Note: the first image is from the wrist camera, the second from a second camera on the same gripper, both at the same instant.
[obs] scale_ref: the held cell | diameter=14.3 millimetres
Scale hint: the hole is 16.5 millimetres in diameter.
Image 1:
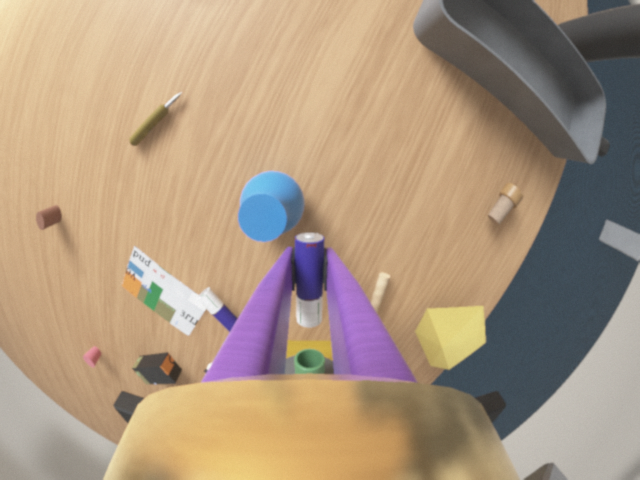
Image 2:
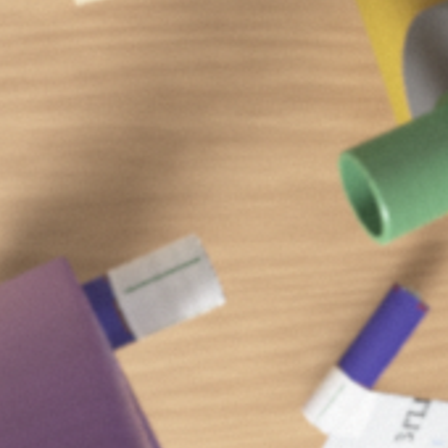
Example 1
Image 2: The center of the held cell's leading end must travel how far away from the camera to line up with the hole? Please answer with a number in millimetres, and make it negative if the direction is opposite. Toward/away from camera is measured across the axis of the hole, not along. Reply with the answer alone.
-0.5
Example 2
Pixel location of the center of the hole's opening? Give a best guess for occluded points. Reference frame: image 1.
(309, 358)
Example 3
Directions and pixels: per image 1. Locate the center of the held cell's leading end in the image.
(309, 319)
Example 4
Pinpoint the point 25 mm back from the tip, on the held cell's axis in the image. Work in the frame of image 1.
(309, 282)
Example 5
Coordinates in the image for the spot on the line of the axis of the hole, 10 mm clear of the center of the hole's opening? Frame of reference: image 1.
(309, 348)
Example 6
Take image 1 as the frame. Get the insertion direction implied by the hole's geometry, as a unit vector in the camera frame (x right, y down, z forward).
[-0.02, 0.94, 0.34]
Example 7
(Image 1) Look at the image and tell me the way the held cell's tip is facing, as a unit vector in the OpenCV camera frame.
[-0.02, 0.94, 0.35]
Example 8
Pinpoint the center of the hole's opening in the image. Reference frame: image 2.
(361, 198)
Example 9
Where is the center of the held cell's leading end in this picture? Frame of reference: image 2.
(210, 267)
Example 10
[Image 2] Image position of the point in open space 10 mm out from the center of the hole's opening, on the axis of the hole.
(316, 219)
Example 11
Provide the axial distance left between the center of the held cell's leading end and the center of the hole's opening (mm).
32.4
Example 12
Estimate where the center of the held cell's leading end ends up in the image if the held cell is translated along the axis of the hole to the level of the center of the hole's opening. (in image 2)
(360, 198)
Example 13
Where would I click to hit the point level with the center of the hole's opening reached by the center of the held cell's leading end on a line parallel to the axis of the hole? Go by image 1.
(309, 358)
